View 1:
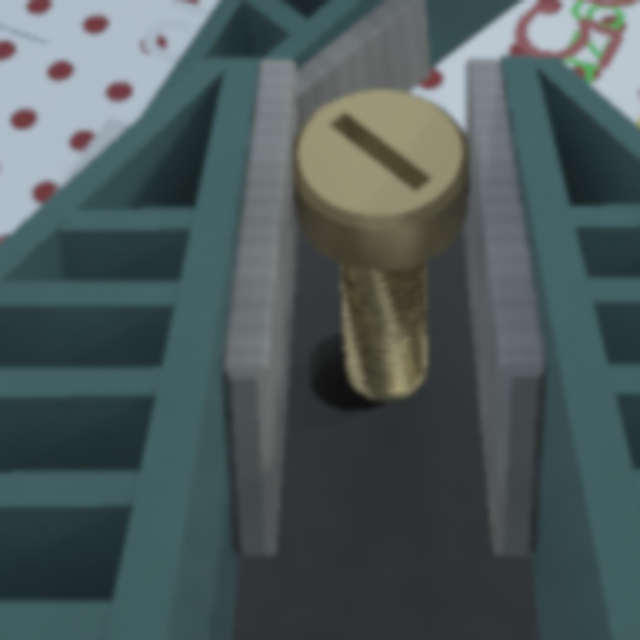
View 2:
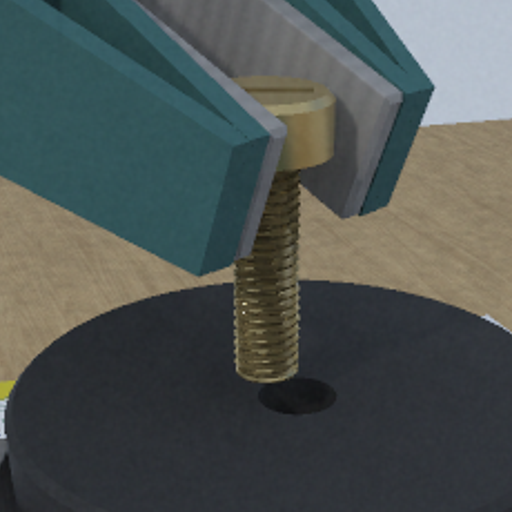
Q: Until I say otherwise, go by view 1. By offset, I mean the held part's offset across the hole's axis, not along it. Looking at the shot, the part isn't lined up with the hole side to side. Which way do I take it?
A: Left

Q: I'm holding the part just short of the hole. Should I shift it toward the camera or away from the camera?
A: I should shift it away from the camera.
